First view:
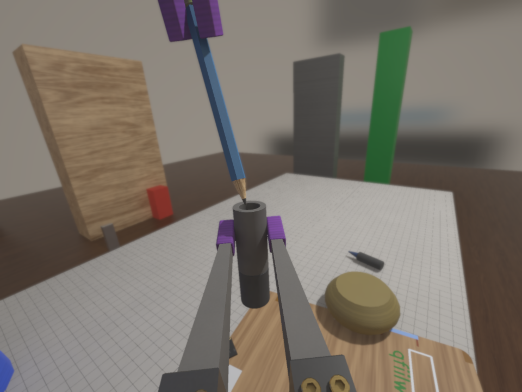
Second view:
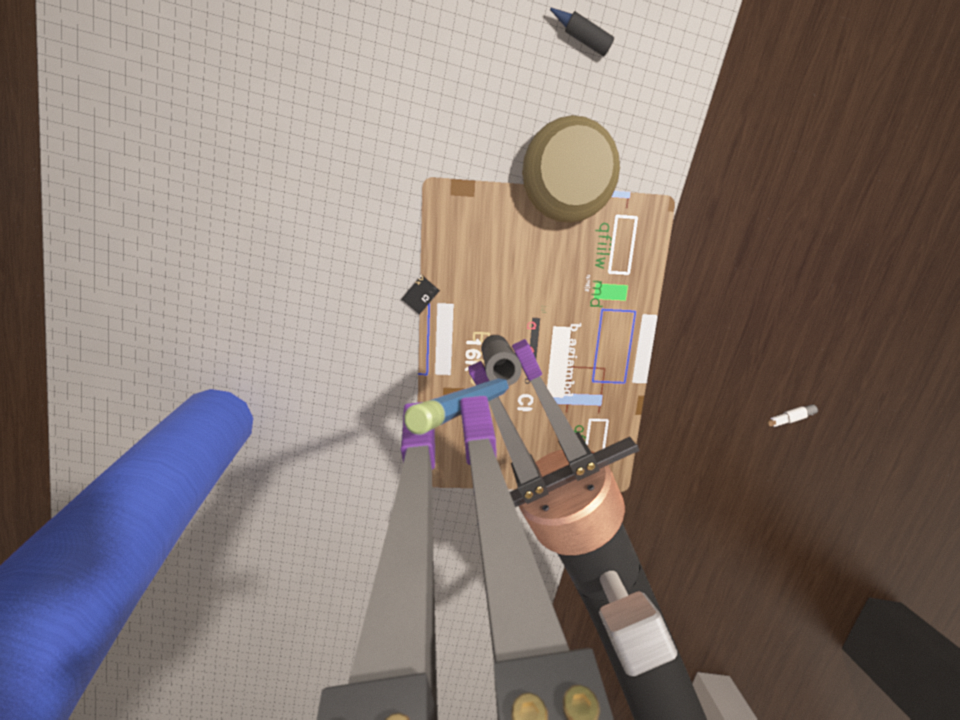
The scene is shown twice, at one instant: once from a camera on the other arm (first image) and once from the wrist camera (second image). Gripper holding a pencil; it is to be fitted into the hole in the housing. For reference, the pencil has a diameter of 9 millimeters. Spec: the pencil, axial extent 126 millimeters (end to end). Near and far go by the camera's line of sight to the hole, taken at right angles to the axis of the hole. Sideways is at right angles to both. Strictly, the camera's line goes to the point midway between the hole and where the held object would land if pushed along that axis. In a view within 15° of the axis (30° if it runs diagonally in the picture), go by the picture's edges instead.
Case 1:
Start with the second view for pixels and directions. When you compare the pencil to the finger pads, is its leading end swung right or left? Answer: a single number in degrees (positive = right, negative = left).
20

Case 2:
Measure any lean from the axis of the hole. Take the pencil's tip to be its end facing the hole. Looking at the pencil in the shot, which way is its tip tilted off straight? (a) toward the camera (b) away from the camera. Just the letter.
b

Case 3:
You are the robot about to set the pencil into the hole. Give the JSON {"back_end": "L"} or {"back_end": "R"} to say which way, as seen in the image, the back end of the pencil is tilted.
{"back_end": "L"}

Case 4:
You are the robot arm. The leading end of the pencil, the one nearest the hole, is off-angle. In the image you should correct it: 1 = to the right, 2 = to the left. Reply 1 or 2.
2

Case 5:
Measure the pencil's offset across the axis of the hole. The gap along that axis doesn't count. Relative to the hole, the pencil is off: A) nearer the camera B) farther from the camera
B

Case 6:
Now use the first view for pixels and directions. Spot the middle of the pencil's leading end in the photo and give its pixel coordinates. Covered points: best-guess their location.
[245, 204]

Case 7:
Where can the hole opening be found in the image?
[249, 206]

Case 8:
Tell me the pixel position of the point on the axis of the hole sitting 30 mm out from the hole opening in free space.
[246, 157]

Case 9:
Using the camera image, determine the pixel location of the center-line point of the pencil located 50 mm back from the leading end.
[222, 121]

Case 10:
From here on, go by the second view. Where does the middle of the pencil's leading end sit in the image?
[507, 383]

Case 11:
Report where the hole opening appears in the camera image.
[503, 369]

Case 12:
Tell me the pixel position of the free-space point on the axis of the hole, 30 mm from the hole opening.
[509, 383]

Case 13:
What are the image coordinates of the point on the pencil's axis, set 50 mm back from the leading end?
[484, 392]

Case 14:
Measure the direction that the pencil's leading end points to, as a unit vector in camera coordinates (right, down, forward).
[0.26, -0.06, 0.96]

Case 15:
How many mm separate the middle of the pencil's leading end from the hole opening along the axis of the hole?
3.6 mm

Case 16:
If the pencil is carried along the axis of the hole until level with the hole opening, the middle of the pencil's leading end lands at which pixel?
[506, 382]

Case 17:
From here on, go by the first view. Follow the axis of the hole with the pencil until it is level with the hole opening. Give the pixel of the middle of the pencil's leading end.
[246, 210]

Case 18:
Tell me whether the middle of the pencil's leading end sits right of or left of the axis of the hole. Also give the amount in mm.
Left, 2.2 mm

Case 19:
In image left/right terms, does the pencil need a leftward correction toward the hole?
No

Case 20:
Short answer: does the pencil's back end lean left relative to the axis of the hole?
Yes

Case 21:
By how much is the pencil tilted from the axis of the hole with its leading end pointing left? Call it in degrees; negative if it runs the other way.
-11
